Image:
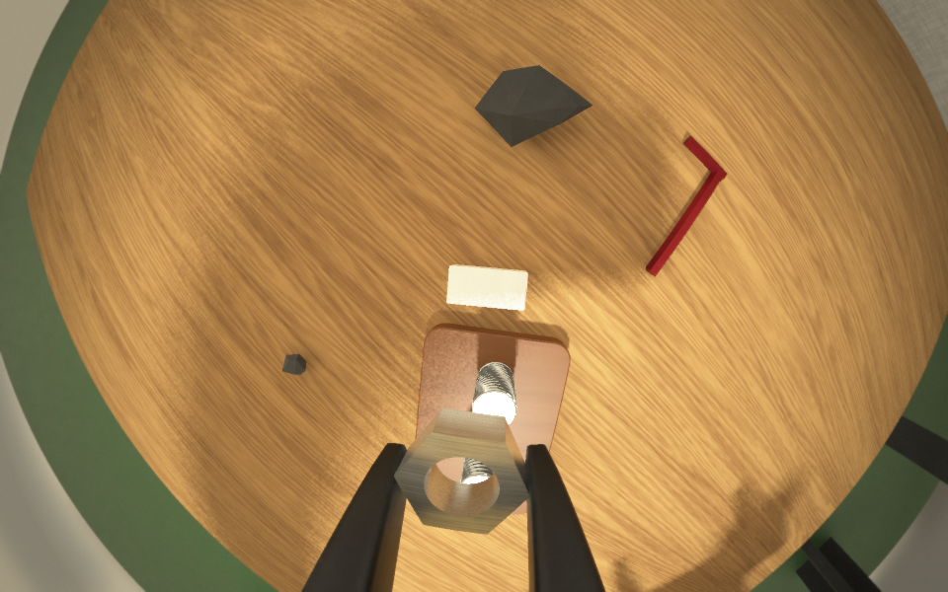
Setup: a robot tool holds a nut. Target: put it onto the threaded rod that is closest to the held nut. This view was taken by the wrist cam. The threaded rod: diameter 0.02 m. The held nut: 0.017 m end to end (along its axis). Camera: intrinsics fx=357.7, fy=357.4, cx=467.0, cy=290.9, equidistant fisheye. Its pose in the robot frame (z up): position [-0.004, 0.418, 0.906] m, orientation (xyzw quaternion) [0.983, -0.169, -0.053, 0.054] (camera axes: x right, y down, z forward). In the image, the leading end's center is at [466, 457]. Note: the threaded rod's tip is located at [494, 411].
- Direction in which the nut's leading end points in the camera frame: [0.08, -0.07, 0.99]
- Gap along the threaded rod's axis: 45.0 mm
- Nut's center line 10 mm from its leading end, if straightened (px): [463, 476]
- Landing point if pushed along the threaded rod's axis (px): [476, 399]
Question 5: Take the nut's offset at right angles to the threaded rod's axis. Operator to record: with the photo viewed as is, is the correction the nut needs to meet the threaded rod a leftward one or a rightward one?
Rightward
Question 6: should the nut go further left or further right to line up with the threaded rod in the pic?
further right
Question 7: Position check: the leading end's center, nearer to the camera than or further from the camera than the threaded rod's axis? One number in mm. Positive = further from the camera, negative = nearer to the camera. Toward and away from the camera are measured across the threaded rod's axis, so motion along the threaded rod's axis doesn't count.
-5.1
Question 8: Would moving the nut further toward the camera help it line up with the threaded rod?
No
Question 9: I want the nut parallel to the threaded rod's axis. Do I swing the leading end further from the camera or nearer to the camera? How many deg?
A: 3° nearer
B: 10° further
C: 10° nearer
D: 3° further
A
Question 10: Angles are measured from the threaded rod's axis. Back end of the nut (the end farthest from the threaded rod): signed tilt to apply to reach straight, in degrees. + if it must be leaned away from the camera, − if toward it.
3°
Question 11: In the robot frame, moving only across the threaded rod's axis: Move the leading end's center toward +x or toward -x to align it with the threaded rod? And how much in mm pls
5.3 mm +x
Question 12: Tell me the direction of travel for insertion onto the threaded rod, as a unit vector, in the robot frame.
[0.00, 0.00, -1.00]
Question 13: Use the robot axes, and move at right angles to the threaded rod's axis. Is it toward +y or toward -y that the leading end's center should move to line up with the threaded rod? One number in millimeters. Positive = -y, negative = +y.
+7.9
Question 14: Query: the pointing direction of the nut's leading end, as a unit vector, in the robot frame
[-0.02, -0.05, -1.00]
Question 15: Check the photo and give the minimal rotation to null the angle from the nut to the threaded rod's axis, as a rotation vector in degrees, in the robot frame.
[3, -1, 0]
